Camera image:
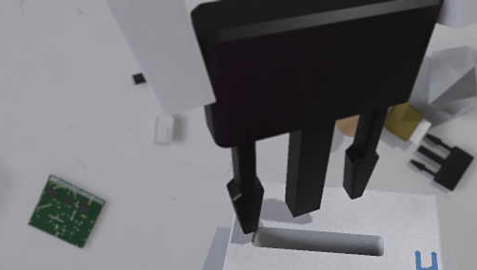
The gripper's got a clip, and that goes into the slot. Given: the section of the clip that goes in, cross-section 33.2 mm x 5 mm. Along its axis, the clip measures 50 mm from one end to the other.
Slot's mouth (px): (318, 241)
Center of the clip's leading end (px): (302, 206)
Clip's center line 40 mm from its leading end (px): (320, 57)
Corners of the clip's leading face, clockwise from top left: (236, 217), (353, 180), (363, 196), (244, 235)
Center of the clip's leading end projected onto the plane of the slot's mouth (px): (301, 241)
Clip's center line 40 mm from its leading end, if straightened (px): (305, 56)

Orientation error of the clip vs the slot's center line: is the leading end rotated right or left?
Left

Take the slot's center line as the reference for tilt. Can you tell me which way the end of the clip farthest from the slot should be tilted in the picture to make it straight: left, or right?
Left

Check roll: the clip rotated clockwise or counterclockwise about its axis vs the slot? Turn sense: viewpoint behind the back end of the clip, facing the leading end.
Counterclockwise

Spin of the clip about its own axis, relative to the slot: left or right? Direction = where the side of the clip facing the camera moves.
Right

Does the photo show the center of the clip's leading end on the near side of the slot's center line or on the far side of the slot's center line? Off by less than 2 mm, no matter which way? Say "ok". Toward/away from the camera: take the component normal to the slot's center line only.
ok

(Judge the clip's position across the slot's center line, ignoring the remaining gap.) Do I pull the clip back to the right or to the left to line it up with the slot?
right

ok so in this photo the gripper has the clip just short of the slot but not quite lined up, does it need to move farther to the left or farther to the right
farther to the right
